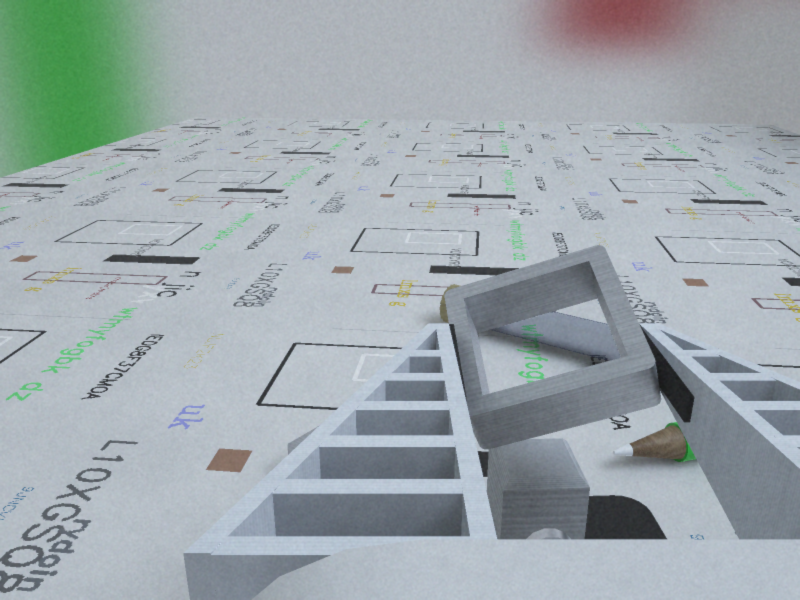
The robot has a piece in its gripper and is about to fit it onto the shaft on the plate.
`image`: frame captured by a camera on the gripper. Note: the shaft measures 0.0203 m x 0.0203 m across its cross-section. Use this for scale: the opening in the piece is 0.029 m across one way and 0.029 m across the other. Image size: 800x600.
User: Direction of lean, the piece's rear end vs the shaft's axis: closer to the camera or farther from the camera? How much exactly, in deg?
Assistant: 26° closer
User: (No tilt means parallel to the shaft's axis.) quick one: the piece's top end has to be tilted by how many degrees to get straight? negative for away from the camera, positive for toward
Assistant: -26°
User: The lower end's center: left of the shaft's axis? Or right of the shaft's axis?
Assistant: Right
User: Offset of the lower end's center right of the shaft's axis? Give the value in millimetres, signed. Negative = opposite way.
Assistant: 1.1
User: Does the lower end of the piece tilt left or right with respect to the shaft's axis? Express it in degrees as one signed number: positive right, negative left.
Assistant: 14
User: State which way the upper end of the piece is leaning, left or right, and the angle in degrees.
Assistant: Left, 14 degrees
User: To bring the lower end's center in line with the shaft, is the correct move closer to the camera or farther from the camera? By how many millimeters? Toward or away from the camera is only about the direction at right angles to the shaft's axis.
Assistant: 6.7 mm farther
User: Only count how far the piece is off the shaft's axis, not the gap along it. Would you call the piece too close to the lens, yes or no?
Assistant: Yes
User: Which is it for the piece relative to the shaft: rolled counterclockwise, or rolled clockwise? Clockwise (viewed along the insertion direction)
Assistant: Clockwise
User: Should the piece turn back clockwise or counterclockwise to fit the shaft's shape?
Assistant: counterclockwise
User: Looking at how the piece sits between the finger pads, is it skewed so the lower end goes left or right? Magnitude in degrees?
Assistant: 19° right
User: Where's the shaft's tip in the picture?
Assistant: (537, 457)
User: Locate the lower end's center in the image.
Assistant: (549, 361)
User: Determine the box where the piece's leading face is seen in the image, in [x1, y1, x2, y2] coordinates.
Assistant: [458, 281, 664, 452]
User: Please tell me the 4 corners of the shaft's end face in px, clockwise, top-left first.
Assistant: (498, 439), (562, 438), (579, 475), (510, 477)
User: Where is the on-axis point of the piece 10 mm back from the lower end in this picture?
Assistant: (540, 331)
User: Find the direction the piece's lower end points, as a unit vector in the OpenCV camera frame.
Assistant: [0.33, 0.69, 0.65]
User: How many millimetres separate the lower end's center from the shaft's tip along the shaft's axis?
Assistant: 29.1 mm
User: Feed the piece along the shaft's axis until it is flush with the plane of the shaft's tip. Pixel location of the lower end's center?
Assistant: (540, 473)
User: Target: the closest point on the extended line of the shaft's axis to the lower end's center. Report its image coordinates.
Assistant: (546, 348)
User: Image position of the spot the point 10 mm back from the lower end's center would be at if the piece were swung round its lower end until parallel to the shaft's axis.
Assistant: (553, 319)
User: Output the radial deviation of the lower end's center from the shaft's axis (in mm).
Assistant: 6.8
